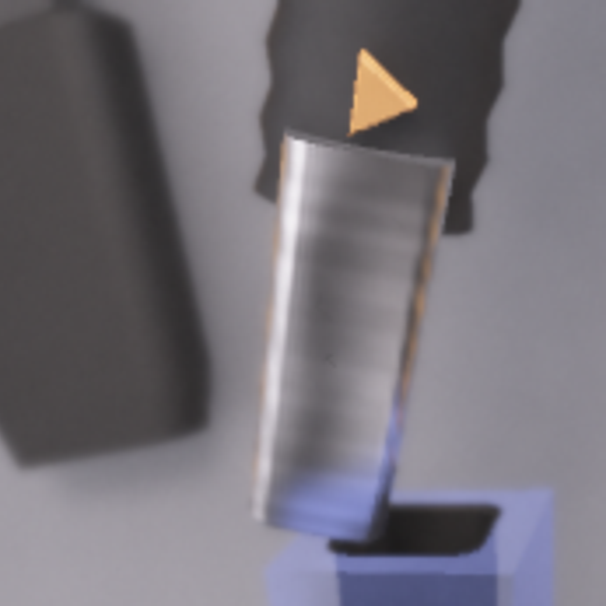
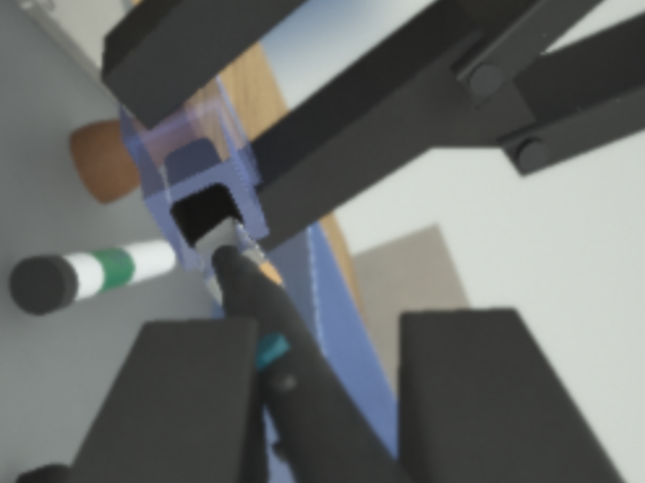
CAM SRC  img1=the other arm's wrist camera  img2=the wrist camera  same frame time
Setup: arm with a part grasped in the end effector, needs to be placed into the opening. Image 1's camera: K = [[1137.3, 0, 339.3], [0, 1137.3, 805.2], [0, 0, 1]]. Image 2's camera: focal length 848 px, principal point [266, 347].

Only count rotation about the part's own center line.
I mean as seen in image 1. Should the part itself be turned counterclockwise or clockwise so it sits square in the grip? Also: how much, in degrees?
clockwise, 33°

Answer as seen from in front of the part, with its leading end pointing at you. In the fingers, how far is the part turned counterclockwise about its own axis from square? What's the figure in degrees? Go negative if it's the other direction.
-33

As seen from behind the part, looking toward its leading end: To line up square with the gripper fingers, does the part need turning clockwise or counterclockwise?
clockwise
